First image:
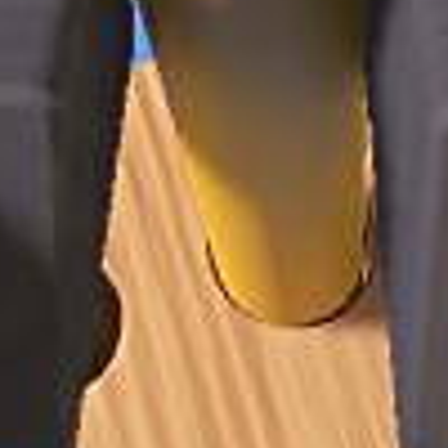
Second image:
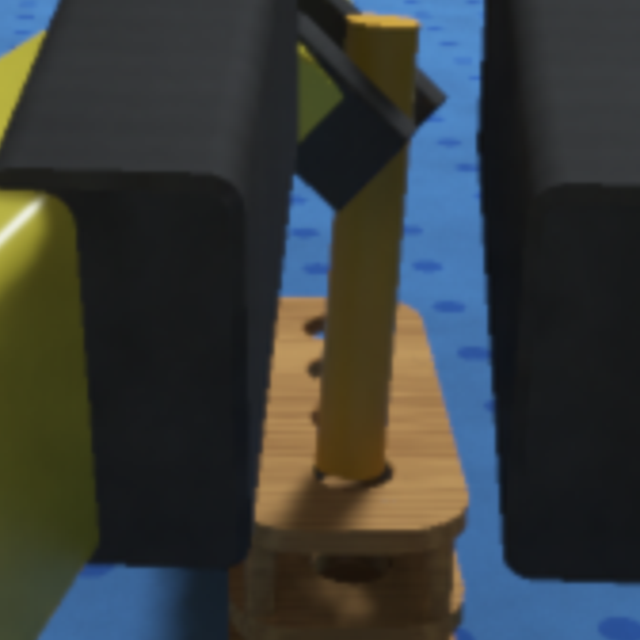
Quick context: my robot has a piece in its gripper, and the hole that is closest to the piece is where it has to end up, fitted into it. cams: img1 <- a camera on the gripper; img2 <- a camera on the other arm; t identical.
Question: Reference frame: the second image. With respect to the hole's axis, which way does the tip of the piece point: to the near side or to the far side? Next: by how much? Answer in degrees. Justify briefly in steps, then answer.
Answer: If it were straight, the piece would be seen about 63° from end-on
It's seen about 67° from end-on
Its upper end leans 67 - 63 = 4° to the far side, so its tip points to the near side
So: 4 degrees to the near side
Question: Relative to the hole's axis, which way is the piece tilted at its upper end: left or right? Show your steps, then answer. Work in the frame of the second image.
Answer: Tip at (349, 465)
50 mm back along its center line: (370, 190)
If it were straight, that would be at (356, 194)
The difference has a component of 13.8 px right
At about 5.9 px/mm, that's 13.8 / 5.9 = 2.3 mm
Its upper end leans asin(2.3 / 50) = 3° that way, so its tip points left
So: Right
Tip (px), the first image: (289, 252)
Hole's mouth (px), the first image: (292, 242)
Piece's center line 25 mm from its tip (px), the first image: (277, 165)
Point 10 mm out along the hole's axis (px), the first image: (296, 214)
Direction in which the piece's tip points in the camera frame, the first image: [0.08, 0.38, 0.92]
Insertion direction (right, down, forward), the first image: [0.02, 0.35, 0.94]
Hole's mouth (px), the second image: (354, 469)
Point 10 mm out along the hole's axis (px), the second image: (355, 417)
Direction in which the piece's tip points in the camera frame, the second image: [-0.07, 0.98, 0.19]
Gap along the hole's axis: 0.6 mm
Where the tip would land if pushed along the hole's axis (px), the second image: (349, 468)
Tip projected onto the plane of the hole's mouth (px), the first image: (289, 253)
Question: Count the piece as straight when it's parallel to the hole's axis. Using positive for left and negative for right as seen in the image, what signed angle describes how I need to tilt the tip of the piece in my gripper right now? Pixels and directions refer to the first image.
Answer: 4°
